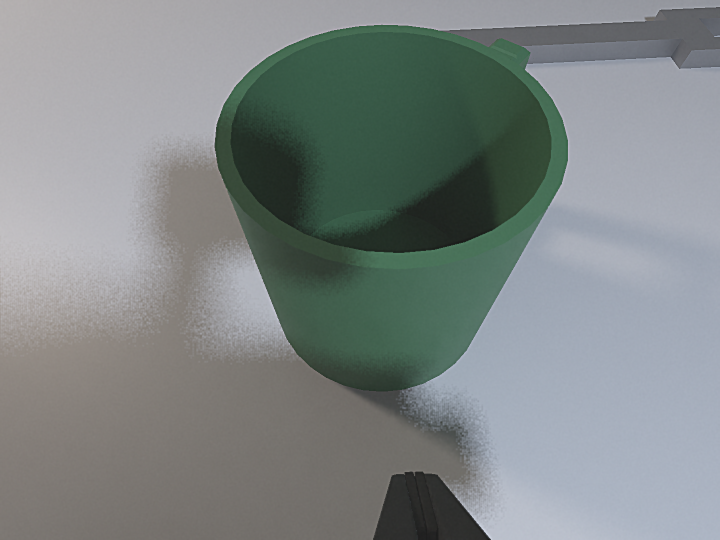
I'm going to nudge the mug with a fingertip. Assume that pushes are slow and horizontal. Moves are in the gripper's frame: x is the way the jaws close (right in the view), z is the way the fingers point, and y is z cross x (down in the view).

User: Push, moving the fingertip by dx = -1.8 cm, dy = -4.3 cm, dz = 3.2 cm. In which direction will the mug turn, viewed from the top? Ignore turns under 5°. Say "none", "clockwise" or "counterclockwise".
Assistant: clockwise
